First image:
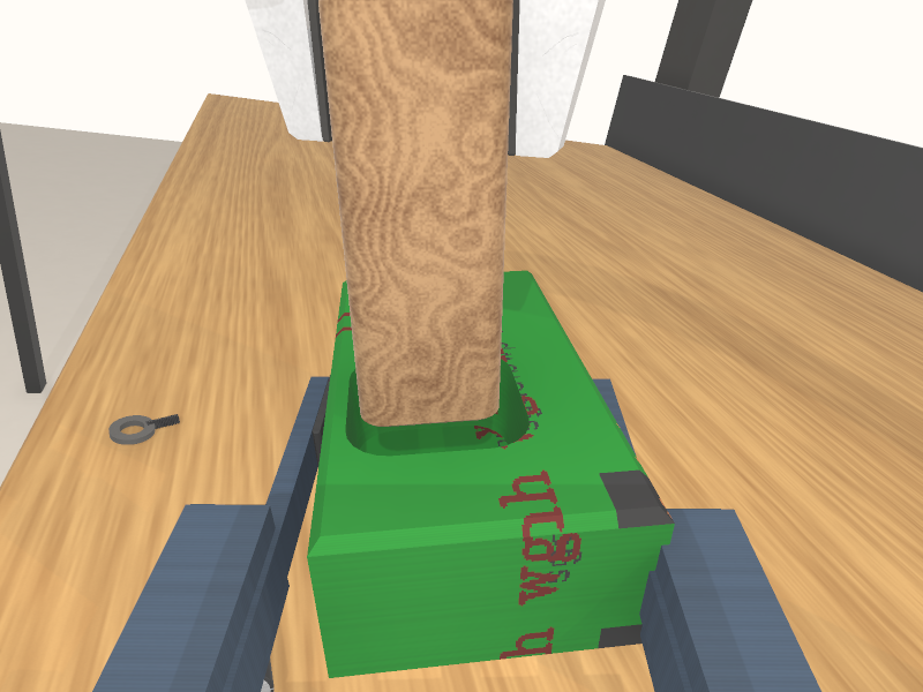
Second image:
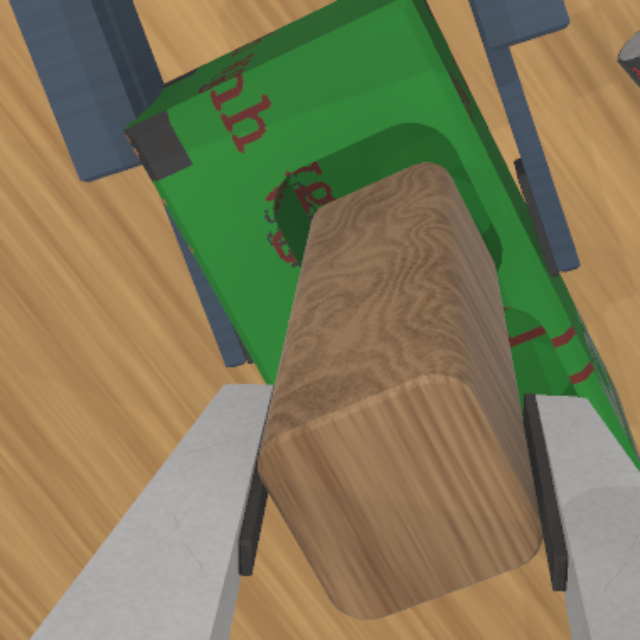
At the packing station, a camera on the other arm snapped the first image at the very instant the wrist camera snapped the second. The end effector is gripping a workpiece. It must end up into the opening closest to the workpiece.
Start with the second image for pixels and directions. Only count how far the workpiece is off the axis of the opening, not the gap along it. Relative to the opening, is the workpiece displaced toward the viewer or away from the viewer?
Away from the viewer
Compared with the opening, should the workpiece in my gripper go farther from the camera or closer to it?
It should go closer to the camera.
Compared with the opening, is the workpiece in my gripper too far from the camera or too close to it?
It's too far from the camera.
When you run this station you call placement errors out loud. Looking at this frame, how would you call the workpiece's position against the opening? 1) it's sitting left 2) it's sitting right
2
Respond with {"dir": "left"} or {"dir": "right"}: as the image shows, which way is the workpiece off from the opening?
{"dir": "right"}
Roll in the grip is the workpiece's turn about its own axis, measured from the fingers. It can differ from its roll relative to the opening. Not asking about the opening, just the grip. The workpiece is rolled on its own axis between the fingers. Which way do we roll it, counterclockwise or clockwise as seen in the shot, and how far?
Clockwise, 27°
